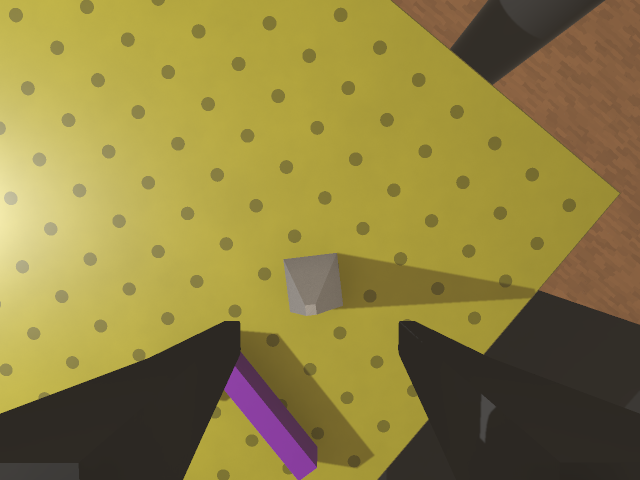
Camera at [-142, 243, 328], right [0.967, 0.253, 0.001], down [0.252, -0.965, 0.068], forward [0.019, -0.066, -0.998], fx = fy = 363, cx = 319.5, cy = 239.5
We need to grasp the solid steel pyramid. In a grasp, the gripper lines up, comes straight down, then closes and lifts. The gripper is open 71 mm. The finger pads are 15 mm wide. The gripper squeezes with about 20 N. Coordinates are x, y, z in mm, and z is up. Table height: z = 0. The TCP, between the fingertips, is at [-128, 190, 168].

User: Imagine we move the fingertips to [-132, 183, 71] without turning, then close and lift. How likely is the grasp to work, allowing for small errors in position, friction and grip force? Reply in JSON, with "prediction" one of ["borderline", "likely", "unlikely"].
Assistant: {"prediction": "borderline"}
